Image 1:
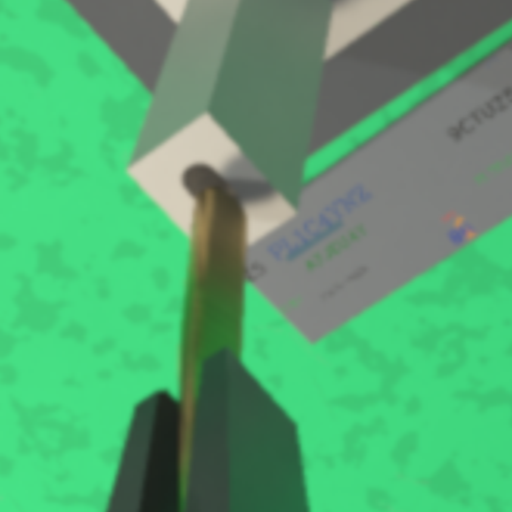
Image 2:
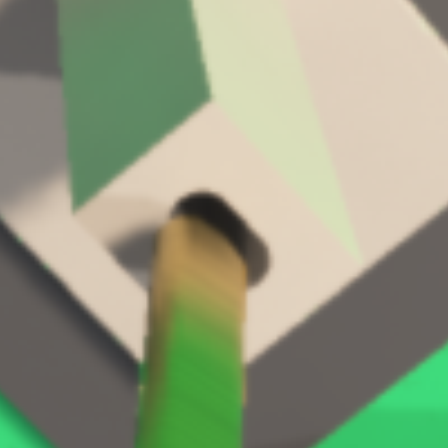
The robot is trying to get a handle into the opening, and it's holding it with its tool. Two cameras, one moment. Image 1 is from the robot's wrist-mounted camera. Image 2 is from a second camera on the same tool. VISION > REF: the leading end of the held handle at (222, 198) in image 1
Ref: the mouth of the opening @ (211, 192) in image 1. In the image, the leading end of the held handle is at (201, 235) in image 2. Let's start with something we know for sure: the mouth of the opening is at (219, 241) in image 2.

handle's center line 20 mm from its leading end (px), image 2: (194, 352)
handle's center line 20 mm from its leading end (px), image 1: (217, 265)
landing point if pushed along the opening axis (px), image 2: (200, 234)
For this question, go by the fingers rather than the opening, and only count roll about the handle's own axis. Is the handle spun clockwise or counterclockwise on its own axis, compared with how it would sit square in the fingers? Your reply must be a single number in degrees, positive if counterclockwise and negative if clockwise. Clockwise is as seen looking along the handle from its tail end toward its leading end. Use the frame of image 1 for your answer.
16
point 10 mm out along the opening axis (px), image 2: (228, 289)
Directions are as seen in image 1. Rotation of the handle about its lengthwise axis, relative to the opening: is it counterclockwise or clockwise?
counterclockwise
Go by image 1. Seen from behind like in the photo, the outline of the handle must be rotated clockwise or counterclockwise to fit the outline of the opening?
clockwise
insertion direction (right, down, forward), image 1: [0.10, -0.60, 0.79]
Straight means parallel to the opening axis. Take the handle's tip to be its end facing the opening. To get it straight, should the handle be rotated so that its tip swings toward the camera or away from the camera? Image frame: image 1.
Toward the camera
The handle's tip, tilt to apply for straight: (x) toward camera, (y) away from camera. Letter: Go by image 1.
x
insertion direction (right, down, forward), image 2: [-0.10, -0.48, 0.87]
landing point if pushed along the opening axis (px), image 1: (222, 197)
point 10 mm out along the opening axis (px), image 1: (202, 228)
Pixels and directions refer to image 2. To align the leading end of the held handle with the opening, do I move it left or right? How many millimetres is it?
1.4 mm right
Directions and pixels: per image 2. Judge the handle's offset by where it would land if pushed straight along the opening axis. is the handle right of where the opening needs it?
no
